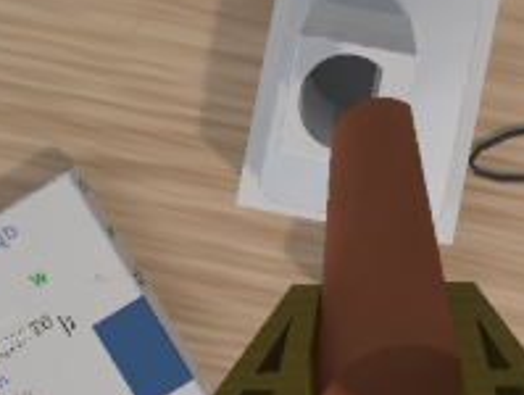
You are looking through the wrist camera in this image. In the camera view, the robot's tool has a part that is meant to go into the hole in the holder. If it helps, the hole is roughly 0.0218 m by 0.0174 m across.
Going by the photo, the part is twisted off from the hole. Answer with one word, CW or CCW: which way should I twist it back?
CW
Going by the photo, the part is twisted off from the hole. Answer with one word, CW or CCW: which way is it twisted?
CCW
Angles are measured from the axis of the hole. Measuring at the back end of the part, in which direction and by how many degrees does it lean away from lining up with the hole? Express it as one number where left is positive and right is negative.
-2°
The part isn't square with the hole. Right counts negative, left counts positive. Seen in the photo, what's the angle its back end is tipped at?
-2°
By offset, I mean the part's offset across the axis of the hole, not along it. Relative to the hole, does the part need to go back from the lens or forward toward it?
Forward toward the lens, 3 mm.
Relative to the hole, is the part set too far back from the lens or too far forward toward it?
Too far back from the lens, 3 mm.
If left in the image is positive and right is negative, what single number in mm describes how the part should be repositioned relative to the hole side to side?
+8 mm
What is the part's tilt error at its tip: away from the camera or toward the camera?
The tip is off by 3° toward the camera.
